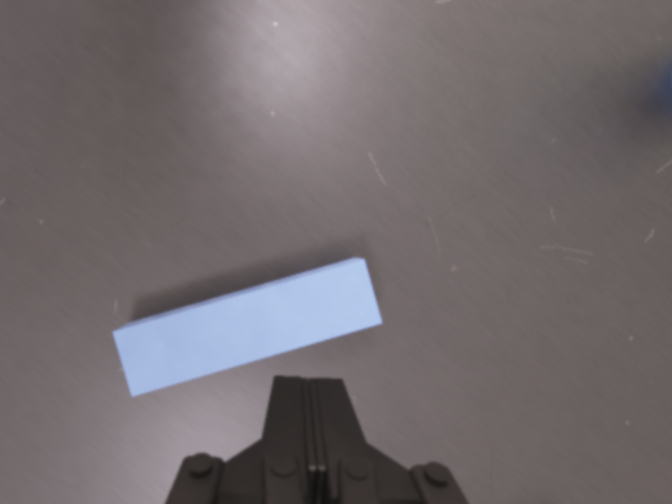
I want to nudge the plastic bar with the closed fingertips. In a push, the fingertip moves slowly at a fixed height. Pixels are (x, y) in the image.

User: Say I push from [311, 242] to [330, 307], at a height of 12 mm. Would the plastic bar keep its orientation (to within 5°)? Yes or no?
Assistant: No
